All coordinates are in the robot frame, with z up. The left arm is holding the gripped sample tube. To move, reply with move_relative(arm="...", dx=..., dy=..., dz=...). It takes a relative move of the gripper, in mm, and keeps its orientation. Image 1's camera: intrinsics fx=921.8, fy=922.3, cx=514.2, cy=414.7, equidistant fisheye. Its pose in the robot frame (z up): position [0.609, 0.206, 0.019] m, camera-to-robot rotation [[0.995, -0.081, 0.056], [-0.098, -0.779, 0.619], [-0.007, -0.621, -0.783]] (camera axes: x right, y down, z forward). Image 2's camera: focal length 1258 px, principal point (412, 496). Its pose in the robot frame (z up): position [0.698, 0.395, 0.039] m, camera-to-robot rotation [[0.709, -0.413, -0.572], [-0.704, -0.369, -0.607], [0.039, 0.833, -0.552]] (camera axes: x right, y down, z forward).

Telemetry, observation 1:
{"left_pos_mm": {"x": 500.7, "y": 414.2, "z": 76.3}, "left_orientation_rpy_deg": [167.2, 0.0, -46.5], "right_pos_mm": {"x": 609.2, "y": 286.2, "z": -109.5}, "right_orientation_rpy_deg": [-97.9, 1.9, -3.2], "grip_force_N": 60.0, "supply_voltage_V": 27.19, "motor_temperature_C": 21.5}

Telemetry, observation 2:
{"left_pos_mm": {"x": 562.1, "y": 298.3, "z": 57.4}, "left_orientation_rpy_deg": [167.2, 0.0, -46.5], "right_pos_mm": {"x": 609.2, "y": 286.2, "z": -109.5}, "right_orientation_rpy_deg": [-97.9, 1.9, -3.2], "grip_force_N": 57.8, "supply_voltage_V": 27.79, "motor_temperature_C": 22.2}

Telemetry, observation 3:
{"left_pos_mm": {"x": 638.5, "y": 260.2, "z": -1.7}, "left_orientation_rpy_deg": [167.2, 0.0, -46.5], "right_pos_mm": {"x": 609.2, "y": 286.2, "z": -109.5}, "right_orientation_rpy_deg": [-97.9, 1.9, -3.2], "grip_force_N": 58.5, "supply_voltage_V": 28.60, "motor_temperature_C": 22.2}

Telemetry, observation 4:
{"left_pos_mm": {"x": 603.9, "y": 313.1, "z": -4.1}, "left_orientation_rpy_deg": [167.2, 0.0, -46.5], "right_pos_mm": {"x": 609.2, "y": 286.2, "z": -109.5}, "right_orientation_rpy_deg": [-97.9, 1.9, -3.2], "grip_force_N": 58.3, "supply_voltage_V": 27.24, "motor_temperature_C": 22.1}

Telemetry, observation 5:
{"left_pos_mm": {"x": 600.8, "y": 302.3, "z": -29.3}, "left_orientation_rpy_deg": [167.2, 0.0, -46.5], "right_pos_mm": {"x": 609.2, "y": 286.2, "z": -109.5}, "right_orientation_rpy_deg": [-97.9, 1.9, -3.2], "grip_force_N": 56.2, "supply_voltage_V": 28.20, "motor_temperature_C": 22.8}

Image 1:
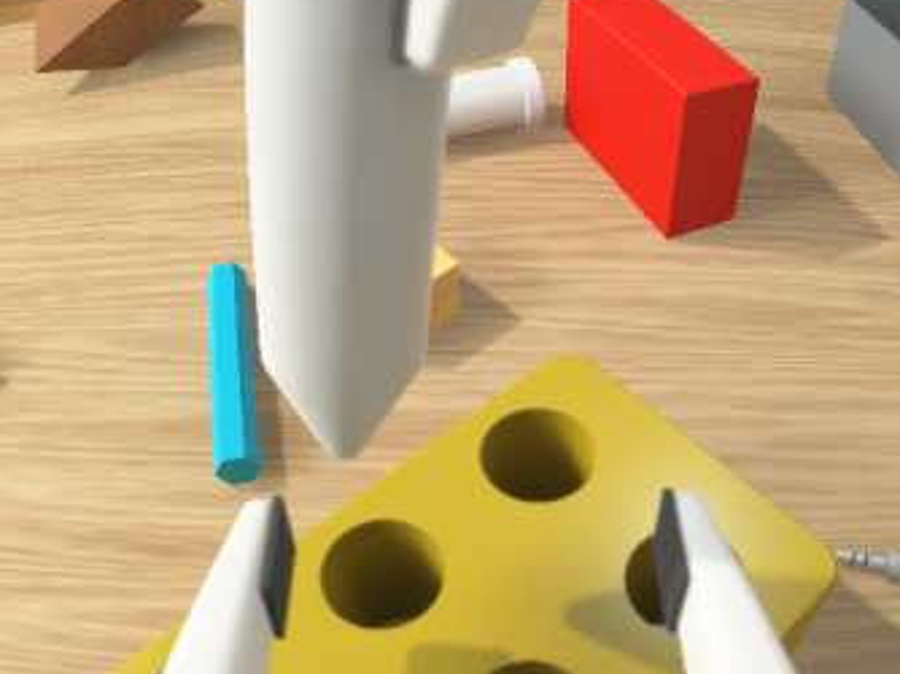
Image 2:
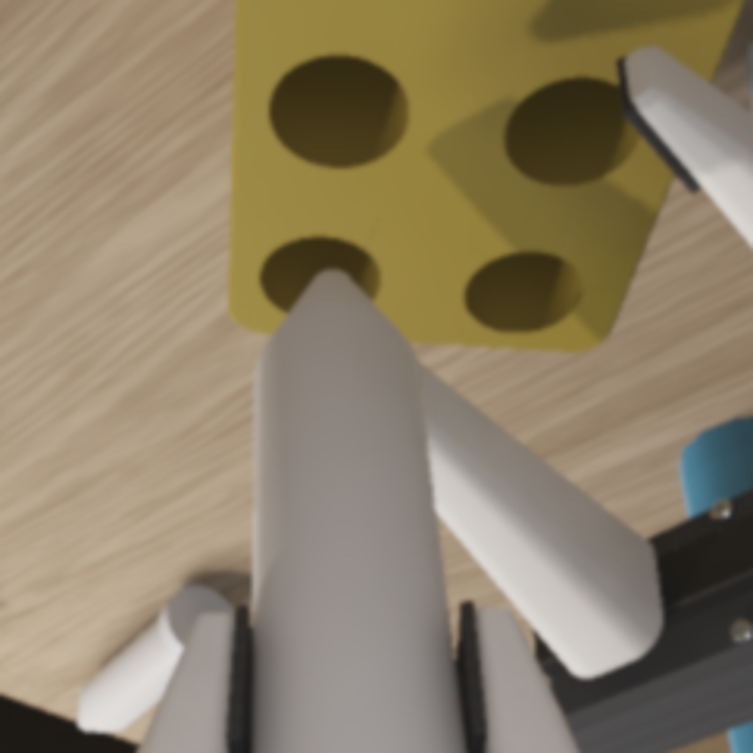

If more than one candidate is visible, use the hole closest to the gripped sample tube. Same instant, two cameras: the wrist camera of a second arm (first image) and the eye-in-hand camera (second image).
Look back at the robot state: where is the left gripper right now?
{"x": 600.8, "y": 302.3, "z": -29.3}
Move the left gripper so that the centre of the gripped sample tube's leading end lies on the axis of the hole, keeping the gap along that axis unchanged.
move_relative(arm="left", dx=1.0, dy=-1.0, dz=0.0)
